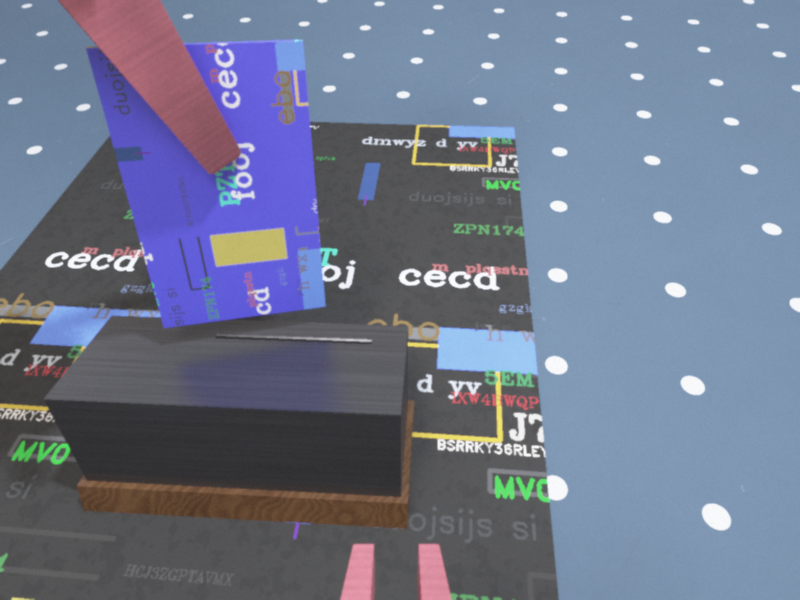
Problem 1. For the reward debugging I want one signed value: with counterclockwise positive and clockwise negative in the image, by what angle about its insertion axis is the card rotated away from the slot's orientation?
18°
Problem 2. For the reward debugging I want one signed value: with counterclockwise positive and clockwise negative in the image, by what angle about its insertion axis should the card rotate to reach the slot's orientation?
-18°
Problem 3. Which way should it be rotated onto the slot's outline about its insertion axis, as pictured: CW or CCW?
CW
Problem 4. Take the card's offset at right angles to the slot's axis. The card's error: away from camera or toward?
Away from the camera.
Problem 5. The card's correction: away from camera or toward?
Toward the camera.
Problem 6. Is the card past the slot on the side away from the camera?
Yes
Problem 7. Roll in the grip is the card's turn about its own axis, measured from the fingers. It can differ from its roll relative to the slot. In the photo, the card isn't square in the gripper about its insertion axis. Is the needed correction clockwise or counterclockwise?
Counterclockwise
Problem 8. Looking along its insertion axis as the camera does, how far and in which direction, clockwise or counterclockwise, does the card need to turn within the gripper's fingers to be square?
It needs to turn 18° counterclockwise in the fingers.
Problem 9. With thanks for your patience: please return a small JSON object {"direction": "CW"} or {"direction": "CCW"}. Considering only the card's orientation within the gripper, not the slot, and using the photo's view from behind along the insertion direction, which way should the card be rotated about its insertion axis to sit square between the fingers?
{"direction": "CCW"}
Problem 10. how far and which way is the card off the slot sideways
13.8 mm left
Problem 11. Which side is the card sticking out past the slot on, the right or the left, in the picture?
left
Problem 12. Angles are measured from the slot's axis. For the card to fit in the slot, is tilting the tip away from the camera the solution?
Yes
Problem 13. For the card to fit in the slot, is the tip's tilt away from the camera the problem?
No
